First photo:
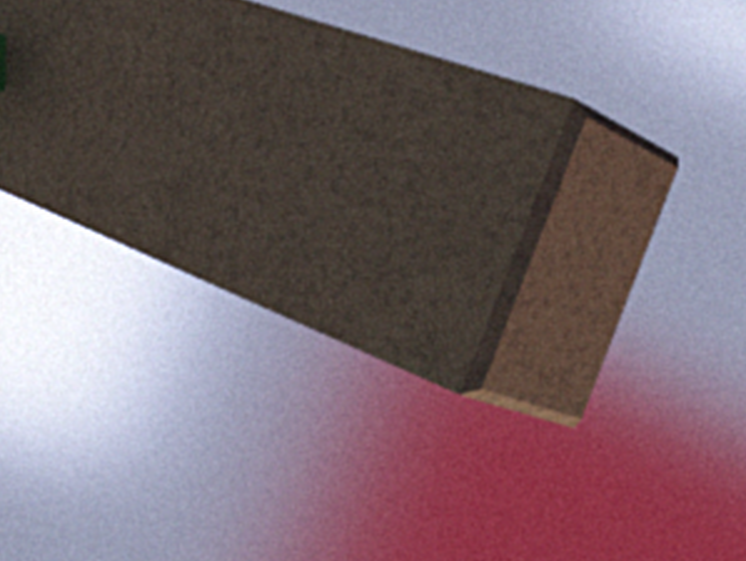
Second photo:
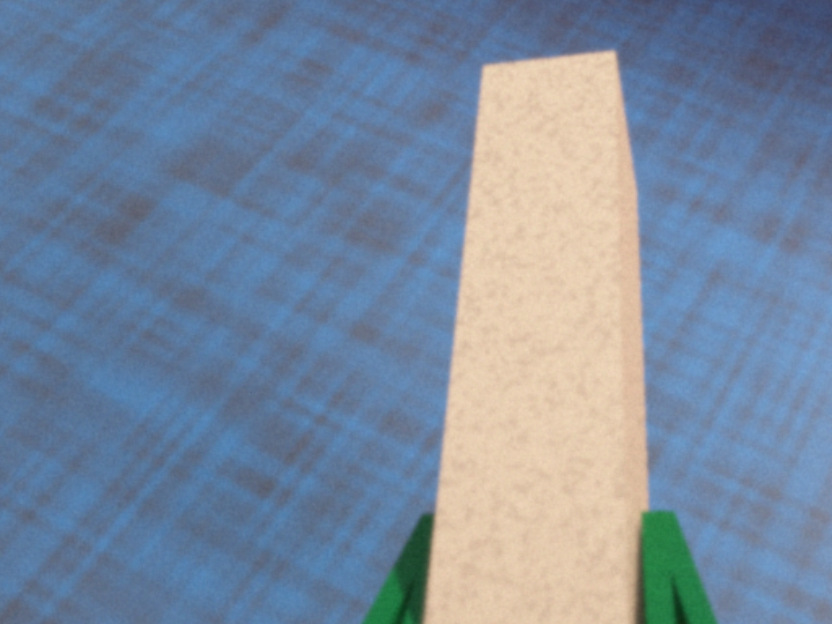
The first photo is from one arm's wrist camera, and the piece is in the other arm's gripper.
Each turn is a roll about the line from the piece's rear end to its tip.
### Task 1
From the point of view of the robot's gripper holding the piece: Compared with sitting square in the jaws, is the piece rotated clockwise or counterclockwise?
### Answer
counterclockwise
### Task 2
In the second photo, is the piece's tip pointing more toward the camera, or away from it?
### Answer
away
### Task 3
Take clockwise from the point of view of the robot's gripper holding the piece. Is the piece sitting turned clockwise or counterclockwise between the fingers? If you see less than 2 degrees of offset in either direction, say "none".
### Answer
counterclockwise
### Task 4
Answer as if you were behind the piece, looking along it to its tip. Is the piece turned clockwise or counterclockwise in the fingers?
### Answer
counterclockwise
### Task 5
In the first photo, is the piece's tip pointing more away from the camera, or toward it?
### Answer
toward
